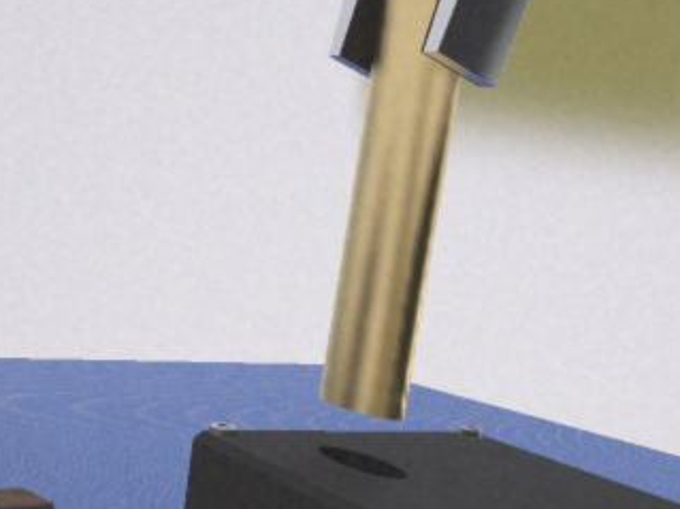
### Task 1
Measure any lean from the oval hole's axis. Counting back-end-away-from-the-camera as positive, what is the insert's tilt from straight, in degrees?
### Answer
2 degrees
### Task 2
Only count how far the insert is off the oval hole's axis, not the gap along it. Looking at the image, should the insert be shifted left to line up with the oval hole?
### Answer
No
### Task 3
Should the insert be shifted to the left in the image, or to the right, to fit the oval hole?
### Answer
It should be shifted to the right.
